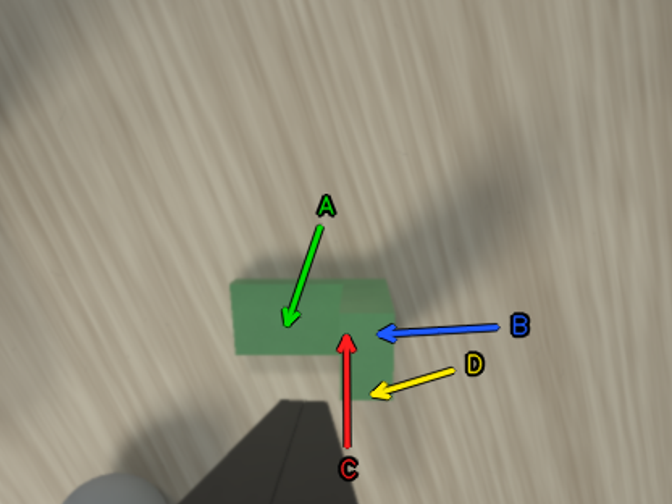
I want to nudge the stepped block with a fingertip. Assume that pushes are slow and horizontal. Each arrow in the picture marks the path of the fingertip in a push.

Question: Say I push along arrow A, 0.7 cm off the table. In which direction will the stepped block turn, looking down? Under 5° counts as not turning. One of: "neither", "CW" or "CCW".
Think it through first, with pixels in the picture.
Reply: The push goes from (320, 227) to (287, 324).
In the picture, it goes mostly down.
The center of mass is at (338, 326). Projected to the push's height, it's at (339, 317).
The push's line passes left of the center of mass.
Pushing down, left of the center of mass, turns it counterclockwise.
Answer: CCW
